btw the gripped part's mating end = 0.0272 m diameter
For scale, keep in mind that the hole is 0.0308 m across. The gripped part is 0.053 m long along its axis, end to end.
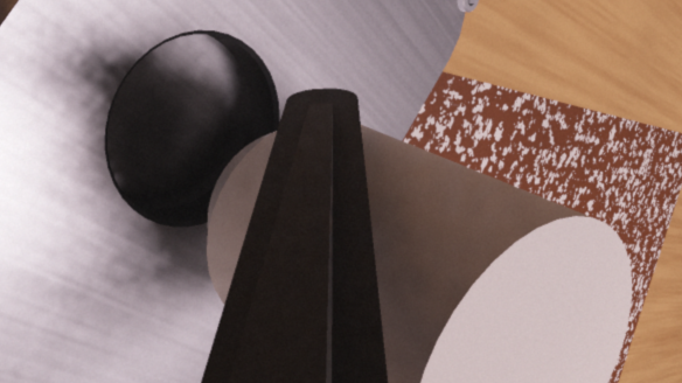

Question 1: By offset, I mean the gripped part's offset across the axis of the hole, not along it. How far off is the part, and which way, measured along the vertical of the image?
5.7 mm toward the bottom
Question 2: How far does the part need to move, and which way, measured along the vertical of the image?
5.7 mm toward the top
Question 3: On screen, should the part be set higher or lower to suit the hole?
higher
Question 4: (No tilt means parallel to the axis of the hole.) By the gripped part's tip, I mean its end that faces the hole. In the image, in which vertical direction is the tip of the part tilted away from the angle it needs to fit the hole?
Up
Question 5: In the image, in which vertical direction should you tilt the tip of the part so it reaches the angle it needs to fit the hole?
Down
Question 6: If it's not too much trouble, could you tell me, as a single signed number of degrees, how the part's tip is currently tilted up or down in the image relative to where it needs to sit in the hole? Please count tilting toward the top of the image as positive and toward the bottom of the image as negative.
+3.7°
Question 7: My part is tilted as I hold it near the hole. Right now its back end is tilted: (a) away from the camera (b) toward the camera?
b
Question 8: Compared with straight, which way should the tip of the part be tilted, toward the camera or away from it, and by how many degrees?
Toward the camera, 6.7°
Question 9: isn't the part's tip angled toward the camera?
no
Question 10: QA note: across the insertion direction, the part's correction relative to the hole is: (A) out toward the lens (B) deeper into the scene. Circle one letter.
A
